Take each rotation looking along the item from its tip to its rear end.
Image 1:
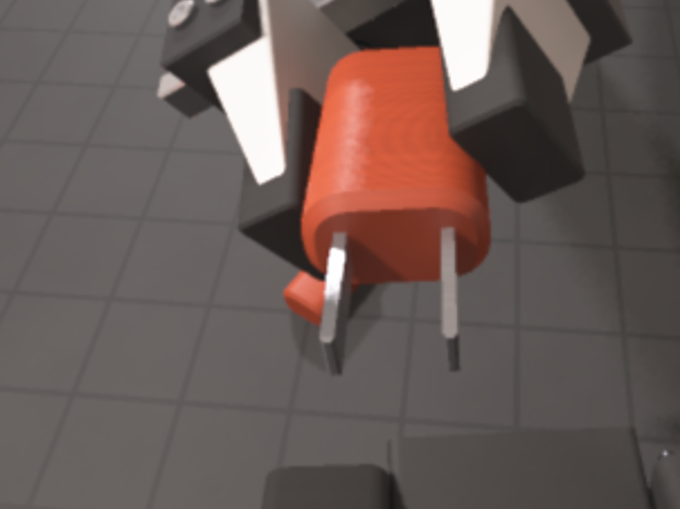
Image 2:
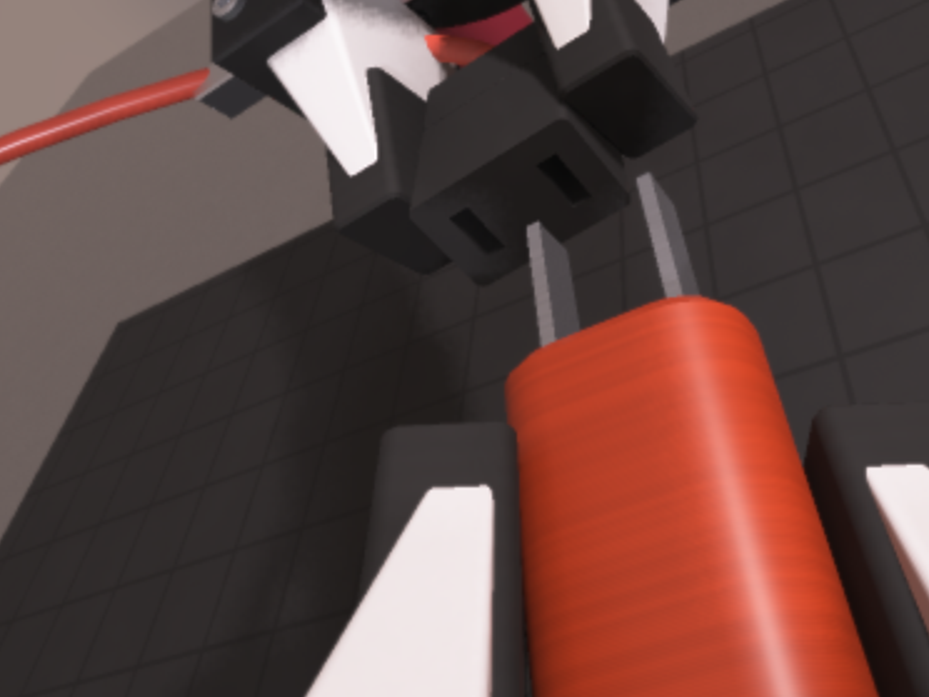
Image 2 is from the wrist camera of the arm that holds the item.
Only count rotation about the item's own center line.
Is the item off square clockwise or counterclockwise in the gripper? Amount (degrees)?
clockwise, 28°
